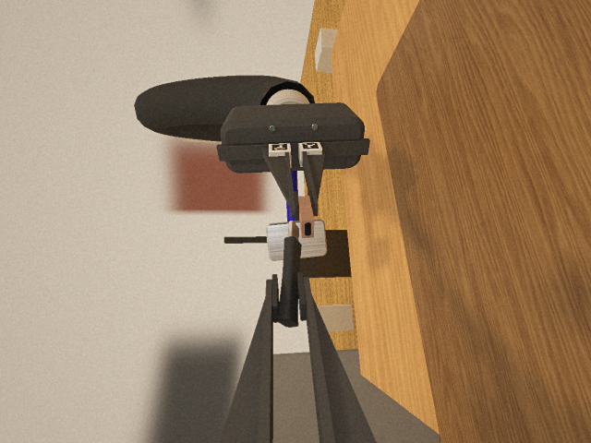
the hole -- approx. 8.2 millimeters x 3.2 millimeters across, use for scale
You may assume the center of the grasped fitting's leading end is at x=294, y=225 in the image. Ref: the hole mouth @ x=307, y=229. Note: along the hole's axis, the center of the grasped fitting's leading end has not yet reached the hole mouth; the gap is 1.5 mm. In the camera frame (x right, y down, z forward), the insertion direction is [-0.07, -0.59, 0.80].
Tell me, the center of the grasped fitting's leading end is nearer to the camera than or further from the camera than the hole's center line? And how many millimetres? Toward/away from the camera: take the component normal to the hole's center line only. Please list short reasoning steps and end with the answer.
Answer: Leading end at x=294, y=225, hole at x=307, y=229
Gap along the axis ≈ 1.5 mm
Pushed straight in, it lands at x=294, y=223
Its miss has a component of 7.8 px nearer to the camera
Scale that way ≈ 1.63 px/mm
Offset = 7.8 / 1.63 = 4.8 mm
Answer: Nearer, 4.8 mm

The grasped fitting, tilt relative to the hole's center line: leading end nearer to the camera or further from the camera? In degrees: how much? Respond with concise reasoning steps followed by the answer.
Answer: Leading end at x=294, y=225
30 mm back along its center line: x=290, y=283
If it were straight, that would be at x=299, y=272
The difference has a component of 12.1 px further from the camera
At about 1.72 px/mm, that's 12.1 / 1.72 = 7.0 mm
Its tail end leans asin(7.0 / 30) = 13° that way, so its leading end points nearer to the camera
Answer: Nearer, 13 deg

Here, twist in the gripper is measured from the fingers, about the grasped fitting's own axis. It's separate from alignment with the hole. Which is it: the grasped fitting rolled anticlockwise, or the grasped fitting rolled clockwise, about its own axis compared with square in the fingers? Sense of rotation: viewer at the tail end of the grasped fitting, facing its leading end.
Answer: Anticlockwise

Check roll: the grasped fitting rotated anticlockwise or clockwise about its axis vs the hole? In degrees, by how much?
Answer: Anticlockwise, 27 deg

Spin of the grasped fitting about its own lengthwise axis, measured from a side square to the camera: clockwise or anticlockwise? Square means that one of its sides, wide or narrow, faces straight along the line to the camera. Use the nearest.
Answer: Anticlockwise

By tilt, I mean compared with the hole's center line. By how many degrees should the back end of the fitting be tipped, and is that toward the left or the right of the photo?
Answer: 8°, toward the right.

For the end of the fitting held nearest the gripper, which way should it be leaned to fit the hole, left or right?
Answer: right
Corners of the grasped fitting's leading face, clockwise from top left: x=288, y=221, x=292, y=220, x=299, y=228, x=295, y=230
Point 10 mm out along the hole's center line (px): x=310, y=242
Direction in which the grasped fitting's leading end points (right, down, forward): [0.05, -0.78, 0.63]
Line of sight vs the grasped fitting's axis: 52 deg
